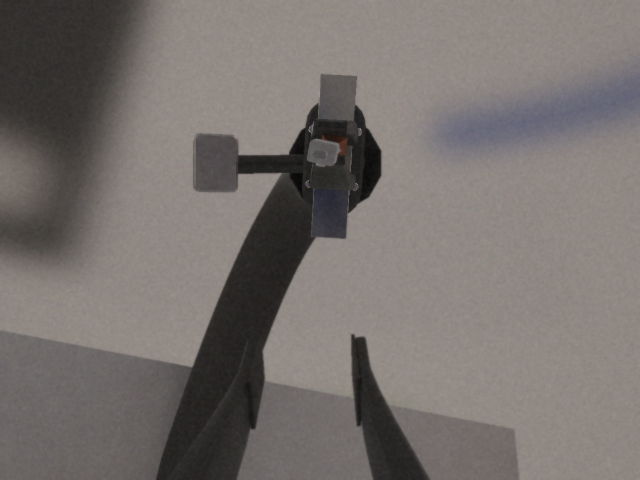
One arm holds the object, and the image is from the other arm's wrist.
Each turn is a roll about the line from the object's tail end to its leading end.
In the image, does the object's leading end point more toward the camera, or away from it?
Toward

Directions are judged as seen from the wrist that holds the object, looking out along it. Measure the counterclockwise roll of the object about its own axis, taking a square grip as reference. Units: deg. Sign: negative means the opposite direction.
9
